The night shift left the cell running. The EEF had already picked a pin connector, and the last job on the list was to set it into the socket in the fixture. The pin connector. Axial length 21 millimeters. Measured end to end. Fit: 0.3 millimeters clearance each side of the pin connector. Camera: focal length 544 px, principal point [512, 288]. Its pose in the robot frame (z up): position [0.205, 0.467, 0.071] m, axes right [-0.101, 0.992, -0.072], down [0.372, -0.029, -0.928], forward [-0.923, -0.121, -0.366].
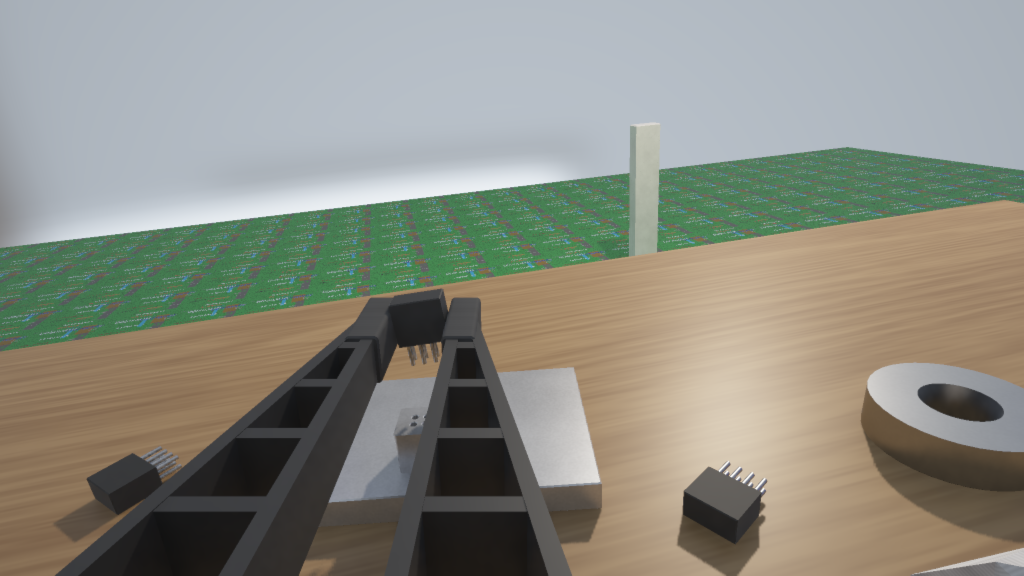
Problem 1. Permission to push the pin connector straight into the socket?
No. Swing the pin connector's upper end 5° right, pivoting on its leading end. Move the pin connector 2.3 mm left and 11.4 mm towards the camera. Then push it straight in.
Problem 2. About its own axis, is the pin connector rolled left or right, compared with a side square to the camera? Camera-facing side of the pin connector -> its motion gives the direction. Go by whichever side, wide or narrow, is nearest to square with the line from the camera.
left
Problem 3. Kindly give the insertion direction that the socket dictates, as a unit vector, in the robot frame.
[0.00, 0.00, -1.00]
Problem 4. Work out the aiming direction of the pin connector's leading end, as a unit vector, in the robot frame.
[0.00, 0.09, -1.00]
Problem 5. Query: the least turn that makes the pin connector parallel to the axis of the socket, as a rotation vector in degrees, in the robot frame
[-5, 0, 0]
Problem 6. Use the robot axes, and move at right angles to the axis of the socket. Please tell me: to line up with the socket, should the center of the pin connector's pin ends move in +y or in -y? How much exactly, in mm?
1.3 mm +y
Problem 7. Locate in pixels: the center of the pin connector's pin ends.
[431, 359]
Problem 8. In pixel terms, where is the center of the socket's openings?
[432, 419]
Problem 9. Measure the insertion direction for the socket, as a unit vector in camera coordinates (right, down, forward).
[0.07, 0.93, 0.37]
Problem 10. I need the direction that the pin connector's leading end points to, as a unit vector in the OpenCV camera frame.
[0.16, 0.92, 0.35]
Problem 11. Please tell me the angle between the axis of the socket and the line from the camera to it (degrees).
56
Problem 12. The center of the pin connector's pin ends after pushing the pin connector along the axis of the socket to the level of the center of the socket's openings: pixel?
[436, 397]
